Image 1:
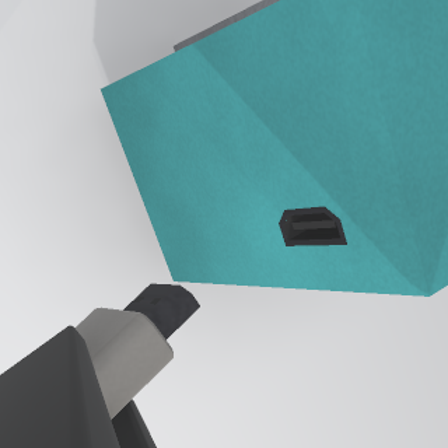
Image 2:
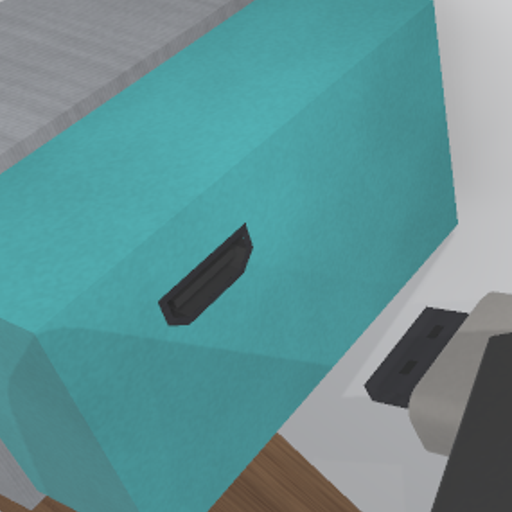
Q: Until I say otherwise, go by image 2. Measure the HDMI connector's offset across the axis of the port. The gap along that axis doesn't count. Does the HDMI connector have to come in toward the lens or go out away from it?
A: in
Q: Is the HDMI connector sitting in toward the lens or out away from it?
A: out
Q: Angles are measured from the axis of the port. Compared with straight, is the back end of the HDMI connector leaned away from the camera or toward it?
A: Toward the camera
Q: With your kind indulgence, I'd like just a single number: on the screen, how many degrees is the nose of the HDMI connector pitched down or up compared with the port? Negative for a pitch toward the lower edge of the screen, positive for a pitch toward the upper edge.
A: -8.6°
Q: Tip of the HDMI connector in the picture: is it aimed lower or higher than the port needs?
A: lower
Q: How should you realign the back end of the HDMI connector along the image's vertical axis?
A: Tilt it down
